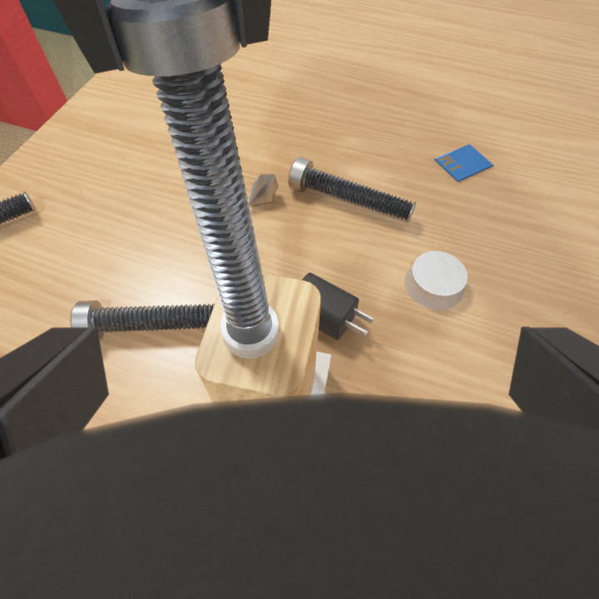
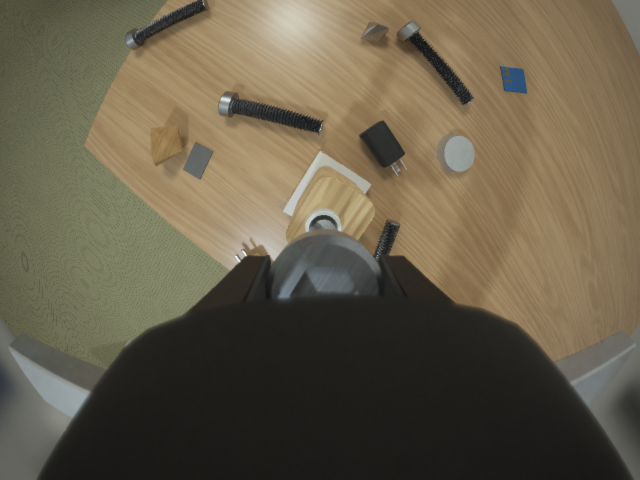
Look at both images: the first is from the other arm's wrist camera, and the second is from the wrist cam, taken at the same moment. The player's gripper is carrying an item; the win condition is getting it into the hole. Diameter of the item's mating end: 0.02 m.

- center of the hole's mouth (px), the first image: (249, 323)
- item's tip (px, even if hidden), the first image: (247, 313)
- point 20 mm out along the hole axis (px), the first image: (244, 301)
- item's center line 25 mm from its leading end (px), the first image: (237, 272)
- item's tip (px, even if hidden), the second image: (323, 233)
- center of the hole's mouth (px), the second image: (323, 228)
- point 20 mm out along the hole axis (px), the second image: (323, 238)
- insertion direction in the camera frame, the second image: [0.00, -0.35, 0.94]
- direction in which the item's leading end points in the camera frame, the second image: [0.01, -0.16, 0.99]
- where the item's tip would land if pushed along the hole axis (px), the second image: (323, 229)
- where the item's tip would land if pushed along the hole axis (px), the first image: (249, 323)
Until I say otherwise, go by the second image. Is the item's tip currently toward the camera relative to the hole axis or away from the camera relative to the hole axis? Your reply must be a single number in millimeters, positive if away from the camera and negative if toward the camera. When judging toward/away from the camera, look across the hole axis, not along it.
0.1
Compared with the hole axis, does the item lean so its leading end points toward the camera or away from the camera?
away
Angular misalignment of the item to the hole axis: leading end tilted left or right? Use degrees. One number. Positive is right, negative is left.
0.1
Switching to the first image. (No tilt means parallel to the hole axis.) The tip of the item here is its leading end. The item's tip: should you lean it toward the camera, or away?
away
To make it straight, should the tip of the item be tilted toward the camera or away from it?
The tip should be tilted 11.6° away from the camera.
